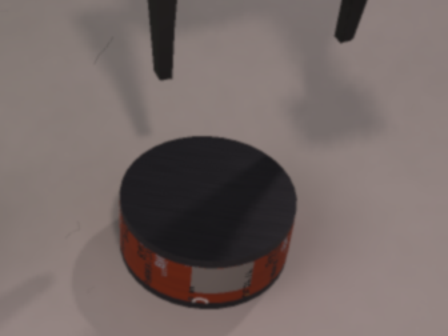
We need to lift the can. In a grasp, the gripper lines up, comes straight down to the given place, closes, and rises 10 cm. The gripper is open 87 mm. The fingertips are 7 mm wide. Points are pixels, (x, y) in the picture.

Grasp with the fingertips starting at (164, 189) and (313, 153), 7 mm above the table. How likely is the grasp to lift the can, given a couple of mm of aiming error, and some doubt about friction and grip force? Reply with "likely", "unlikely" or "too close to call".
unlikely
